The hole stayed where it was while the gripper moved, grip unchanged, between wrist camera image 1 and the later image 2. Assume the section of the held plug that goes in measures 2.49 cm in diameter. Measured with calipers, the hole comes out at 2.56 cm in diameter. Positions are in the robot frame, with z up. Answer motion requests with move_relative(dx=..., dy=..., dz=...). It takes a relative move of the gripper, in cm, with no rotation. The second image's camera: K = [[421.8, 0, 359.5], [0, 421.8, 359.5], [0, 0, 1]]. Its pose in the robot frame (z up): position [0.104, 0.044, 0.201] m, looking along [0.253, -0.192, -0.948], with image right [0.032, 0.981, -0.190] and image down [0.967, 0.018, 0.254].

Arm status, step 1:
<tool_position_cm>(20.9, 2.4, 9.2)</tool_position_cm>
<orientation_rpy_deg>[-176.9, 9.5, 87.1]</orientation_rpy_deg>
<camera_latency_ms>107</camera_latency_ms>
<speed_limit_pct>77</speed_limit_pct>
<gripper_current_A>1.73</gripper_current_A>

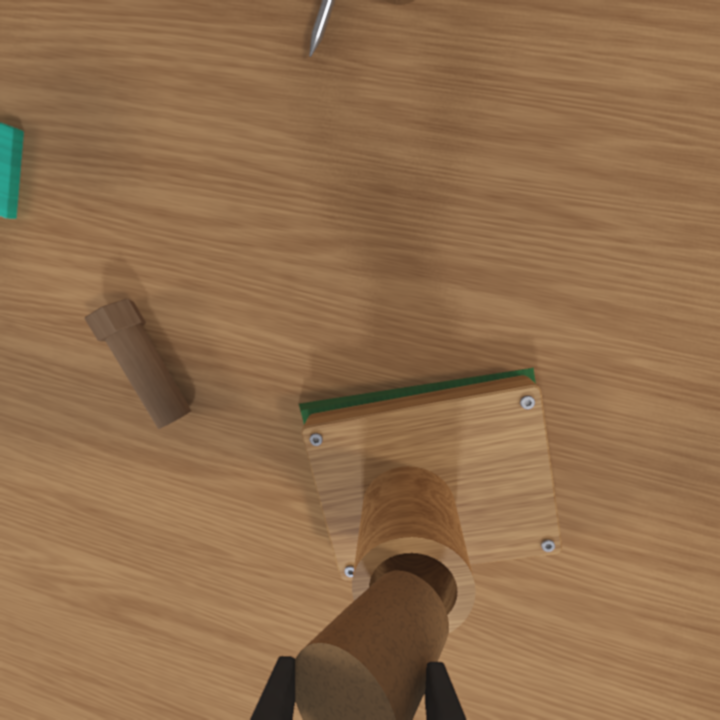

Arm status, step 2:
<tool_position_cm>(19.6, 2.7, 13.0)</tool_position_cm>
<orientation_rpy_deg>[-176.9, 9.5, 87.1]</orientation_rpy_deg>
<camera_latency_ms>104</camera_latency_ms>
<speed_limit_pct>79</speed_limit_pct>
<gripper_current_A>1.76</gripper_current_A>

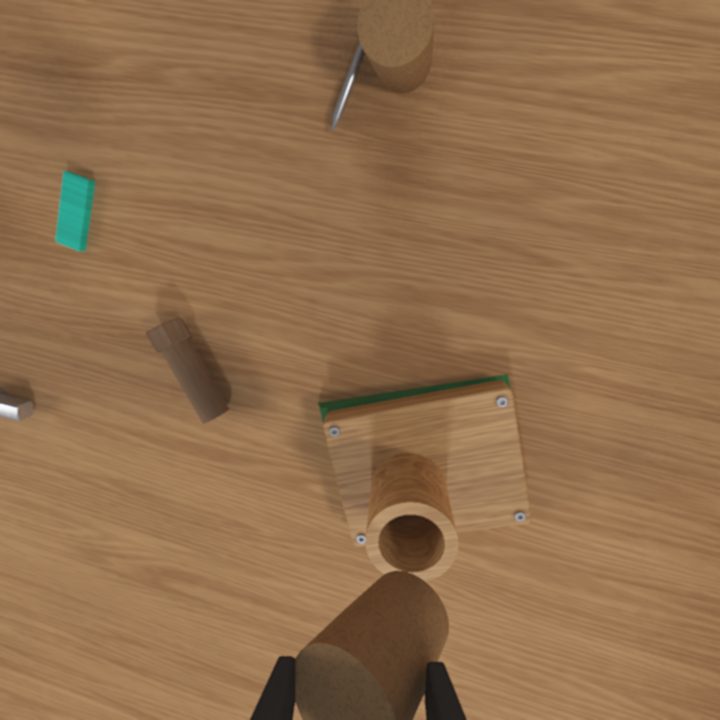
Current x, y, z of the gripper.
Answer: (19.6, 2.7, 13.0)
